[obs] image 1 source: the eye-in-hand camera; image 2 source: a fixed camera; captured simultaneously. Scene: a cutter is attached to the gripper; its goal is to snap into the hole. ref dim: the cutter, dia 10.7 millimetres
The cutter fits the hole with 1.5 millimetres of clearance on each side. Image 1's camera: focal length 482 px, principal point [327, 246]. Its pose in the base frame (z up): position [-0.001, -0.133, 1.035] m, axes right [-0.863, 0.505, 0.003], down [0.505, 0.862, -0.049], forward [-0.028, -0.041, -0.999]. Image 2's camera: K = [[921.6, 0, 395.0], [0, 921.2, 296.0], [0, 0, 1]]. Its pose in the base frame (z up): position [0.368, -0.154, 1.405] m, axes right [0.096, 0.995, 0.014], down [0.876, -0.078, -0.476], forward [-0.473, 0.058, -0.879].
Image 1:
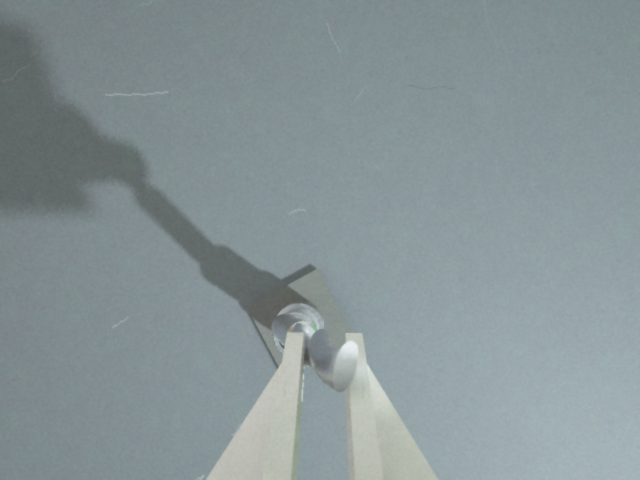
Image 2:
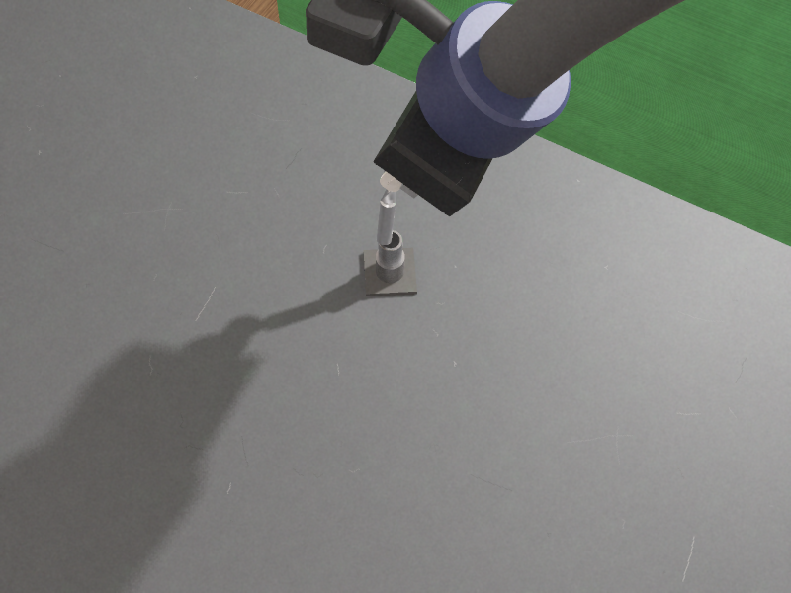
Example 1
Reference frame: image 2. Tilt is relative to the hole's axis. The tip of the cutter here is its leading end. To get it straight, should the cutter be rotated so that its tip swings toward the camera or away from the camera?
Away from the camera
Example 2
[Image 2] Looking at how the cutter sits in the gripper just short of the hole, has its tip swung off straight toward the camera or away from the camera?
Its tip has swung 12° toward the camera.
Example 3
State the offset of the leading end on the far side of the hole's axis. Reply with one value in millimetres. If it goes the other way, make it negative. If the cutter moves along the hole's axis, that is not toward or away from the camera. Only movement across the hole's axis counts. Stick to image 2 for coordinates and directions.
-2.1
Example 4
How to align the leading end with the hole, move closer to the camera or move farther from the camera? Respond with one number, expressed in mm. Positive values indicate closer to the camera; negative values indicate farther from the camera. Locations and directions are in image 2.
-2.1
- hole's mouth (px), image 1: [295, 335]
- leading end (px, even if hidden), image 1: [284, 327]
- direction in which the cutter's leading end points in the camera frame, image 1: [-0.23, 0.07, 0.97]
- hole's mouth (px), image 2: [390, 240]
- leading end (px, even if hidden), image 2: [383, 240]
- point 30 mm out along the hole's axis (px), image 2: [390, 216]
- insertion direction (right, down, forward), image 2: [-0.01, 0.48, 0.88]
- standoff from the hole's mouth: 2.3 mm
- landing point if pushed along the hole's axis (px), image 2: [383, 242]
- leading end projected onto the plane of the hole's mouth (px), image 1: [285, 326]
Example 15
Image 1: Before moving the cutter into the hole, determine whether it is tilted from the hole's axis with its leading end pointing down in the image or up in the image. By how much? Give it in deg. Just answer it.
1° down
